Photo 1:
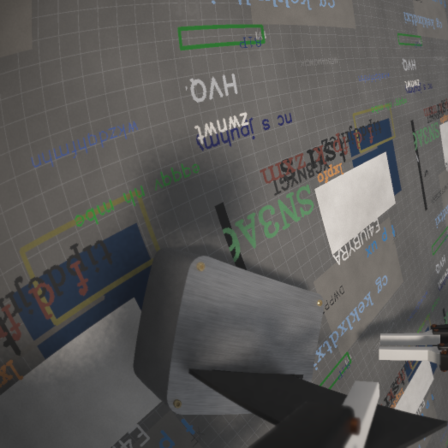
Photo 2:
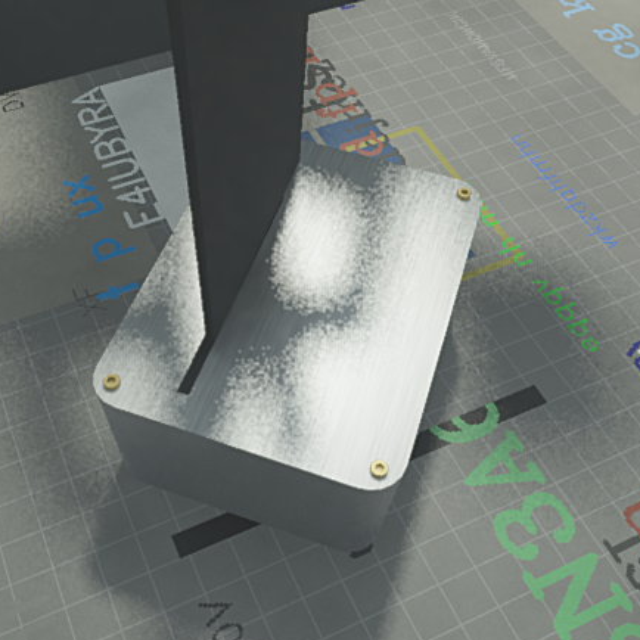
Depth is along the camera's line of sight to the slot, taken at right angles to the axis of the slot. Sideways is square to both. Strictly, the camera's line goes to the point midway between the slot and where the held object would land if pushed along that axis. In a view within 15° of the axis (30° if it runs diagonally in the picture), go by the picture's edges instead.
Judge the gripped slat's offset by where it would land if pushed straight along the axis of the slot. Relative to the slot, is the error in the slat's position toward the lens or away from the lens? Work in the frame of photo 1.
Toward the lens

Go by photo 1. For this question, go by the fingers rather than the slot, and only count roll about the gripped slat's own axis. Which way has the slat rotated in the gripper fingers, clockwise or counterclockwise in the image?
Clockwise

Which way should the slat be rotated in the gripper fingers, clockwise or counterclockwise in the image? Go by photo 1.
Counterclockwise

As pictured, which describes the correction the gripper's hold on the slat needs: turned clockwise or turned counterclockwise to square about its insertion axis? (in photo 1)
It needs to be turned counterclockwise.
